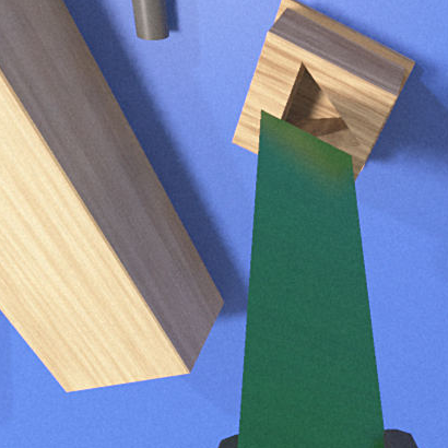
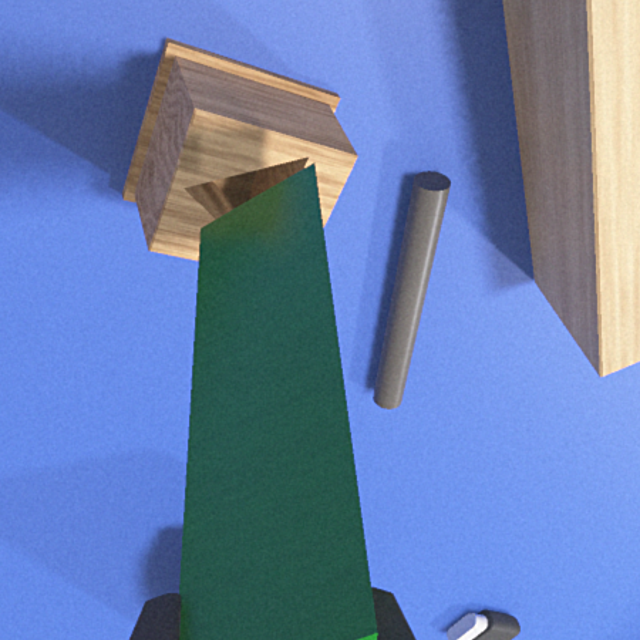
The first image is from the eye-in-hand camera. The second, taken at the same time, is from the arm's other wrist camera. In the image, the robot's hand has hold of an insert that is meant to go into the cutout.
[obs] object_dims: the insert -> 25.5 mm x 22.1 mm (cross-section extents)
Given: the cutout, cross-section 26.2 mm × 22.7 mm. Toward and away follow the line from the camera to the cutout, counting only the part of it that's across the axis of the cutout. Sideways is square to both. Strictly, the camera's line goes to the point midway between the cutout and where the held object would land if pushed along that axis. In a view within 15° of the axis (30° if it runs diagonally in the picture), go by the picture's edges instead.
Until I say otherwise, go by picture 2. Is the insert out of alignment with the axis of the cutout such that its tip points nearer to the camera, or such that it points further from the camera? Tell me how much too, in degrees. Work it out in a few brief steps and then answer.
Tip at x=275, y=226
50 mm back along its center line: x=285, y=391
If it were straight, that would be at x=349, y=404
The difference has a component of 30.5 px nearer to the camera
At about 4.33 px/mm, that's 30.5 / 4.33 = 7.0 mm
Its tail end leans asin(7.0 / 50) = 8° that way, so its tip points further from the camera
Final answer: 8° further
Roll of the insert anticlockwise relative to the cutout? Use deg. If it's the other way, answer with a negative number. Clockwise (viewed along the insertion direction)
23
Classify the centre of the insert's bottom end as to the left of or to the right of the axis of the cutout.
Right
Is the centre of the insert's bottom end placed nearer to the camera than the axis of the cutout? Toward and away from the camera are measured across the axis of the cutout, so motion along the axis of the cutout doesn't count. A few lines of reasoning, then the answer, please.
Picture 2: tip at x=275, y=226, cutout at x=252, y=205
Picture 1: tip at x=293, y=156, cutout at x=310, y=121
Let g be the gap along the axis, d the offset away from picture 2's camera, and s the offset to the right in picture 2
s ≈ 2.8 mm
In picture 2 it looks 5.4 mm out along the axis: 0.56 g + 0.83 d - 0.01 s = 5.4
In picture 1 it looks 9.5 mm out along the axis: 0.42 g - 0.65 d + 0.63 s = 9.5
Solving: g = 14.0 mm, d = -2.9 mm
Final answer: Yes
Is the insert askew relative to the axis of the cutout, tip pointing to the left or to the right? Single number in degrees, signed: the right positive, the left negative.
10
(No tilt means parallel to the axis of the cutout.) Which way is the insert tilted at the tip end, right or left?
Right
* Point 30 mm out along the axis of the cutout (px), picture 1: x=286, y=172
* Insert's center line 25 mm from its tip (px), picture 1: x=294, y=213
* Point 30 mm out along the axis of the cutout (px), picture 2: x=287, y=293
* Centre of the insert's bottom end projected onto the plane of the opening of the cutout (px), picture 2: x=259, y=187
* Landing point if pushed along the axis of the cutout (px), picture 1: x=304, y=134
